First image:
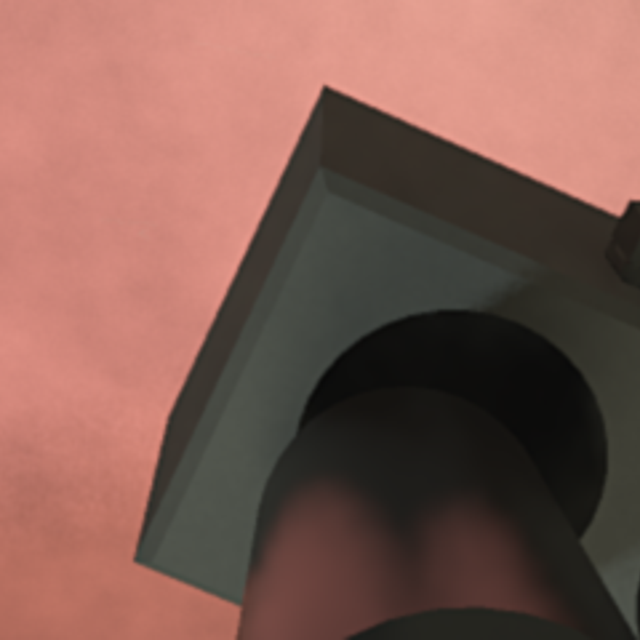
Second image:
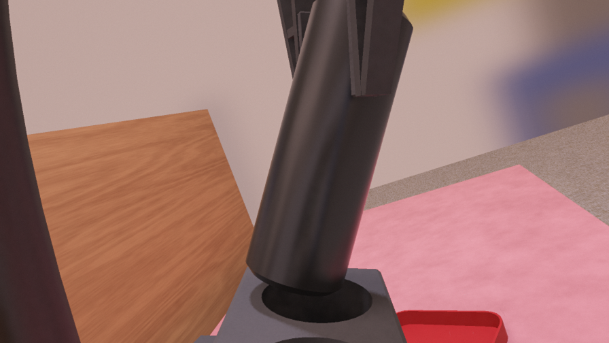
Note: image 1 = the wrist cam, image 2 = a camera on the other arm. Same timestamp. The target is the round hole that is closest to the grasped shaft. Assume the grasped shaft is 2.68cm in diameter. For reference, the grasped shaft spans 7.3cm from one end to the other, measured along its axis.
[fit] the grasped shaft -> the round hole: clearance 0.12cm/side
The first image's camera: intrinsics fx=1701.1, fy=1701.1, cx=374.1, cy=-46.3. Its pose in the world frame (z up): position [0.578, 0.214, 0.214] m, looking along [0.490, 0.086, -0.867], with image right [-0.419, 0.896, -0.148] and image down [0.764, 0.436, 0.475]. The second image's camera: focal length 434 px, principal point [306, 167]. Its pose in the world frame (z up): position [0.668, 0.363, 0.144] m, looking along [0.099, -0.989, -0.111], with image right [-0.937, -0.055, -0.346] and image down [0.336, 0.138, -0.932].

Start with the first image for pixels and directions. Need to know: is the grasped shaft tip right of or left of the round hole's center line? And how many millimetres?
left, 5.1 mm

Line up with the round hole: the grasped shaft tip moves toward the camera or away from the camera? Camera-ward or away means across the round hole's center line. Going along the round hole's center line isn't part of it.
toward

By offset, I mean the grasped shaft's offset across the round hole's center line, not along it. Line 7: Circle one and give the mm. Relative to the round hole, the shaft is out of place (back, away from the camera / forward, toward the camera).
Back, away from the camera, 4.8 mm

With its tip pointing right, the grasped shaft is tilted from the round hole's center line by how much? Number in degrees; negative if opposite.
-2

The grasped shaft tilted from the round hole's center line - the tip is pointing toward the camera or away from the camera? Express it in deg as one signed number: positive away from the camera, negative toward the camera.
+14

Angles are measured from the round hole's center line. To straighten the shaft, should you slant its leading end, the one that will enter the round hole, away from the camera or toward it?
toward
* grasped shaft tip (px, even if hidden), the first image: [403, 533]
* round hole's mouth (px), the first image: [451, 459]
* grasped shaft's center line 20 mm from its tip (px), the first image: [414, 596]
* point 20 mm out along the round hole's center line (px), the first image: [466, 571]
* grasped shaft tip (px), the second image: [292, 278]
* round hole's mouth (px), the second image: [316, 295]
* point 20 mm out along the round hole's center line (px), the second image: [319, 222]
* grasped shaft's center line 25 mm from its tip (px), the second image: [316, 188]
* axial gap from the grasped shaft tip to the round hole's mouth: 3.8 mm
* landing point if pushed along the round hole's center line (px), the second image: [292, 291]
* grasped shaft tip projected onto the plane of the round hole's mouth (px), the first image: [402, 513]

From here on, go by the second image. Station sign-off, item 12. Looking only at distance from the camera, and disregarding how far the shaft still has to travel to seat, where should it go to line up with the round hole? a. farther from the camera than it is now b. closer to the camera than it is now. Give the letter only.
b

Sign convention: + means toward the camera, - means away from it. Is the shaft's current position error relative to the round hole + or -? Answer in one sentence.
The error is -.
